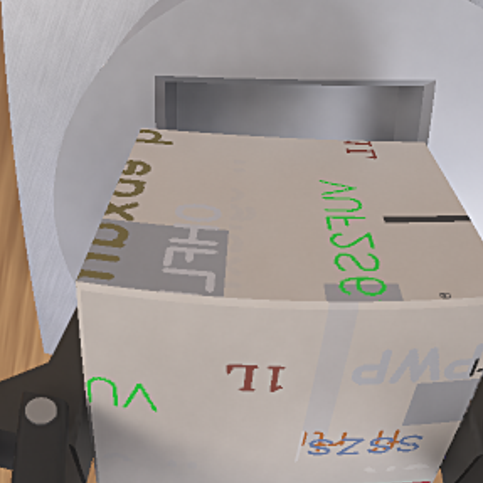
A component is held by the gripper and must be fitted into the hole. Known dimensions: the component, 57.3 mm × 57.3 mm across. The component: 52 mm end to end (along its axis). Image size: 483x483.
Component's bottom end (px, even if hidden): [272, 252]
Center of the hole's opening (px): [289, 203]
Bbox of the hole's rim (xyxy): [163, 84, 426, 295]
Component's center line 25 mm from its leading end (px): [275, 328]
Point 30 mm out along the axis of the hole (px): [297, 282]
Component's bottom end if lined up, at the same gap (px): [292, 233]
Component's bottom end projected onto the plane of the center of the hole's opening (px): [271, 221]
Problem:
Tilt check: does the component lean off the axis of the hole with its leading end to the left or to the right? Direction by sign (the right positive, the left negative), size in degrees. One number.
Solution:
0.0
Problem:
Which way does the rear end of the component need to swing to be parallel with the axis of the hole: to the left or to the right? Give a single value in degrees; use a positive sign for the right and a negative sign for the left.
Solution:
0.0
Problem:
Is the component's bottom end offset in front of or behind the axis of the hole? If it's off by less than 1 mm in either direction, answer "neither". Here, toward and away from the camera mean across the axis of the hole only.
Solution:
Behind
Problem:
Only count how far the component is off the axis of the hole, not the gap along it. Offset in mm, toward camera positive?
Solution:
-4.7 mm
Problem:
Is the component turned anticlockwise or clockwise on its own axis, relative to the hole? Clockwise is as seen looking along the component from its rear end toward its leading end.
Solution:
Clockwise
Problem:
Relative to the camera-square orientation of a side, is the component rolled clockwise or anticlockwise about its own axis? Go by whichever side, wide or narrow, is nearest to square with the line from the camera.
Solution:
Clockwise
